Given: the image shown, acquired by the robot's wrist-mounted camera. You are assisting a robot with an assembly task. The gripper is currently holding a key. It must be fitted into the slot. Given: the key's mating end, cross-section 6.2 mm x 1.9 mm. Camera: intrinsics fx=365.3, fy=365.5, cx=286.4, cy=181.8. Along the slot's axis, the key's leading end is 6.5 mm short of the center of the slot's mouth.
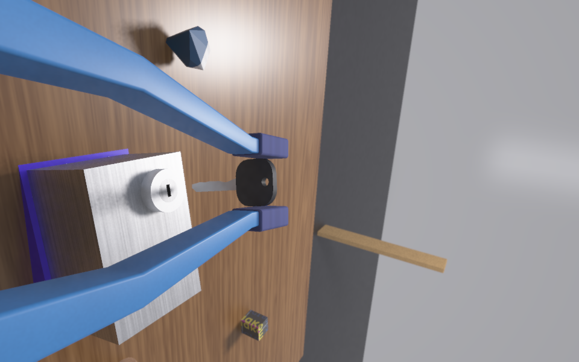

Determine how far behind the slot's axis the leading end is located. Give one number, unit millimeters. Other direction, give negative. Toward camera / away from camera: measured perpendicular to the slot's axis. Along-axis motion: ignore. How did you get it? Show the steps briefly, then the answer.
Leading end at [193, 186], slot at [168, 190]
Gap along the axis ≈ 6.5 mm
Pushed straight in, it lands at [184, 186]
Its miss has a component of 15.8 px away from the viewer
Scale that way ≈ 1.45 px/mm
Offset = 15.8 / 1.45 = 10.9 mm
Final answer: 10.9
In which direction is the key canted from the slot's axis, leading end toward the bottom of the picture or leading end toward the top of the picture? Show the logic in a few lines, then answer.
Leading end at [193, 186]
50 mm back along its center line: [269, 181]
If it were straight, that would be at [273, 187]
The difference has a component of 6.0 px toward the top of the picture
At about 2.19 px/mm, that's 6.0 / 2.19 = 2.7 mm
Its back end leans asin(2.7 / 50) = 3° that way, so its leading end points toward the bottom of the picture
Final answer: down
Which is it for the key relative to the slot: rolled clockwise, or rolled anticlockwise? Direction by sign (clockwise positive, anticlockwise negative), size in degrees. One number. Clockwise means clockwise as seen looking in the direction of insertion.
12
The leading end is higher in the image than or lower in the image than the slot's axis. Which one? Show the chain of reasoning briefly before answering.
Leading end at [193, 186], slot at [168, 190]
Gap along the axis ≈ 6.5 mm
Pushed straight in, it lands at [184, 186]
Its miss has a component of 5.0 px toward the top of the picture
Scale that way ≈ 1.91 px/mm
Offset = 5.0 / 1.91 = 2.6 mm
Final answer: higher
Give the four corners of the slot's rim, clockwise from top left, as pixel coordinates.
[166, 184], [169, 183], [171, 196], [168, 197]
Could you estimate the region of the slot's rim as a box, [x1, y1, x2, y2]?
[166, 183, 171, 197]
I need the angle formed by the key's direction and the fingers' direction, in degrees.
83°
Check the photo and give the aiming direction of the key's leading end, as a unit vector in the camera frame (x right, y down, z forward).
[-0.83, 0.05, 0.56]
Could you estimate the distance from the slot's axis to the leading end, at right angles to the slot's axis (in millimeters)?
11.2 mm
